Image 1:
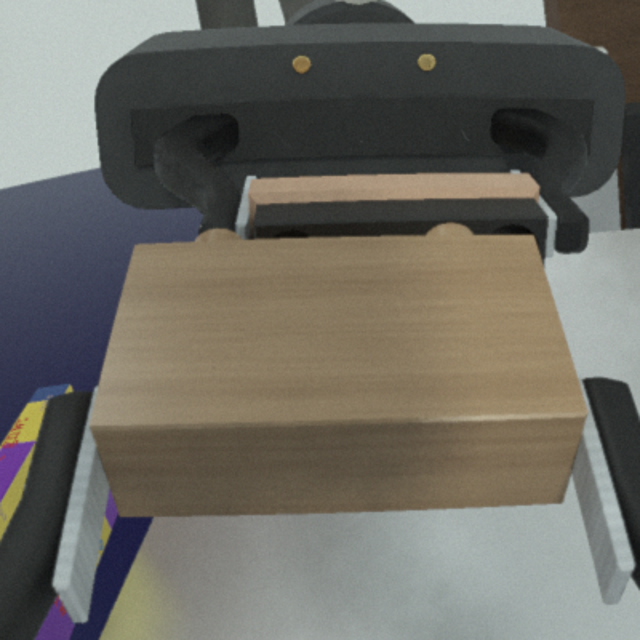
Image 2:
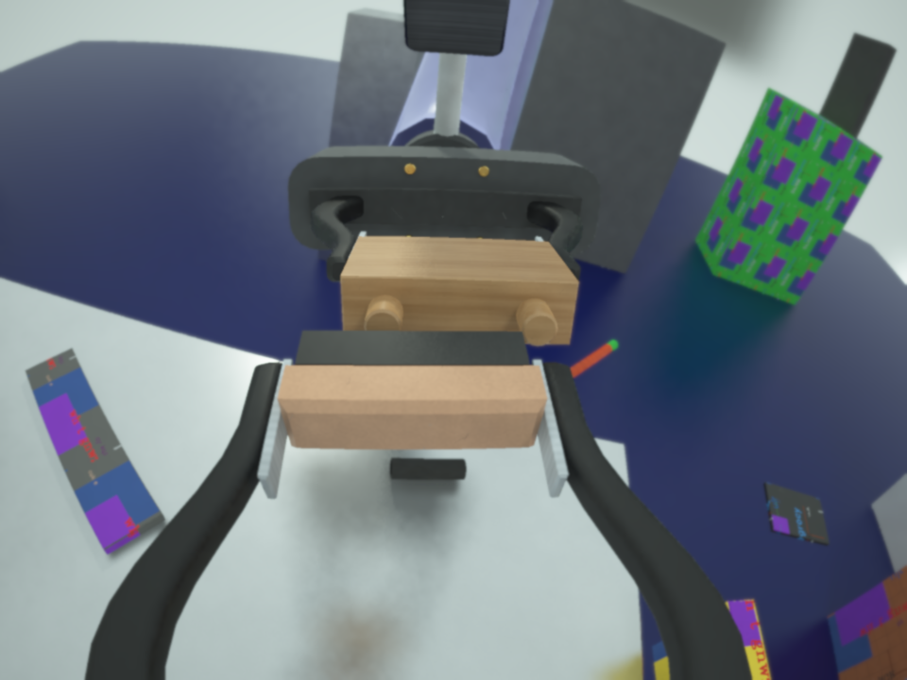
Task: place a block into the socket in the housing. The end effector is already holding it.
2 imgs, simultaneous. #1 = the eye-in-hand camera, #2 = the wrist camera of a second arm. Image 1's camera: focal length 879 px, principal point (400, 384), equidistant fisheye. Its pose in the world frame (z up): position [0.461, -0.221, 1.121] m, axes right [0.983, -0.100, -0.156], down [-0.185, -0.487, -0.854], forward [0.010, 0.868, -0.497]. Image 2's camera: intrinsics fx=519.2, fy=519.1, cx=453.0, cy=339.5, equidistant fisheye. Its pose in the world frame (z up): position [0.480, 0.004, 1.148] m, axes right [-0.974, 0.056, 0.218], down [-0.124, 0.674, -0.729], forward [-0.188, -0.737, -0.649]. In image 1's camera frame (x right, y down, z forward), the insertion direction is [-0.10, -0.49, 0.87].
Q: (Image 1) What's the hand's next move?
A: Tilt the block's tail end 4° to the right and 15° toward the viewer, pivoting on its leading end. Shift the block 10.9 mm to the right and 5.3 mm away from the viewer. Then guide it straight in.
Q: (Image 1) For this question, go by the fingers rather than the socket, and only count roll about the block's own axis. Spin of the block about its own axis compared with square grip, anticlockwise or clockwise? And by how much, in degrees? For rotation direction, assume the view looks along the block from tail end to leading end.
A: 0°
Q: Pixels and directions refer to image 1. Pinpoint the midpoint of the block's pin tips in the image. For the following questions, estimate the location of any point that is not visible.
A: (334, 245)
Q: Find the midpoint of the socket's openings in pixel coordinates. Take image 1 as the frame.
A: (403, 254)
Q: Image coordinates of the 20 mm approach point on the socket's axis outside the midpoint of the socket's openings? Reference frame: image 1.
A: (417, 302)
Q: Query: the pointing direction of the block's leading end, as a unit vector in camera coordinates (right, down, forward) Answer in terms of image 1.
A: [-0.07, -0.70, 0.71]
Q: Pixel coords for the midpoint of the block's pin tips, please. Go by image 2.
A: (462, 328)
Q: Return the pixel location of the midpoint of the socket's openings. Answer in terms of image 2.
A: (412, 350)
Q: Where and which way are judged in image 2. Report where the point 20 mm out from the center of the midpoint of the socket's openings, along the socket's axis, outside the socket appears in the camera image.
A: (412, 297)
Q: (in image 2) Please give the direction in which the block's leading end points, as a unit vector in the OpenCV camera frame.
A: [0.04, 0.45, -0.89]
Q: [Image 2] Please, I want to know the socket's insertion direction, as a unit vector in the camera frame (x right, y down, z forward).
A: [0.06, 0.67, -0.74]
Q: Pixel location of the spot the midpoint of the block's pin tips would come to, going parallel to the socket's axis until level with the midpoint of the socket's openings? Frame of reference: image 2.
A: (463, 339)
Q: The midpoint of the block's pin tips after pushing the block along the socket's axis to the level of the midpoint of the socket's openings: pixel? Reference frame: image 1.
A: (333, 237)
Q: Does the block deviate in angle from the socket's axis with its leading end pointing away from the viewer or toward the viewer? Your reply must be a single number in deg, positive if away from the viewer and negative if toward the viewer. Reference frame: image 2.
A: -16
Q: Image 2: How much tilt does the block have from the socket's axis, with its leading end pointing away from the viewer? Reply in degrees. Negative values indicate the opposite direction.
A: -16
